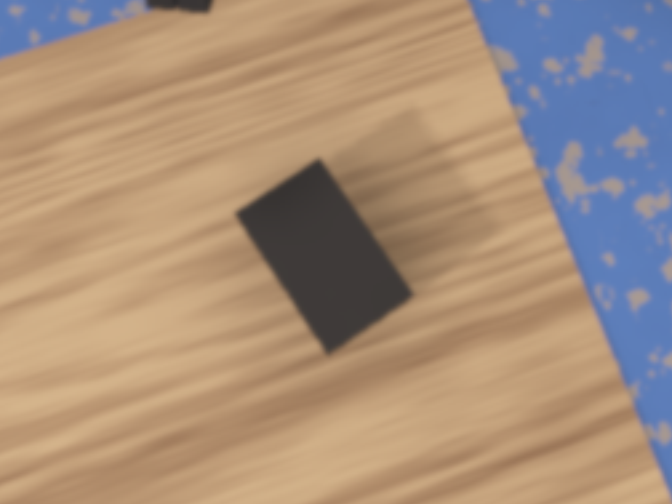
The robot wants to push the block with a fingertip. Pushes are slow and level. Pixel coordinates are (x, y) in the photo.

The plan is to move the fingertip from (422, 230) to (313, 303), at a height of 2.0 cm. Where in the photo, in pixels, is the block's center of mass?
(323, 259)

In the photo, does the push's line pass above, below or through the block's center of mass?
Below it

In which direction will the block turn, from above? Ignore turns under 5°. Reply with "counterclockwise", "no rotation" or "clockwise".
clockwise
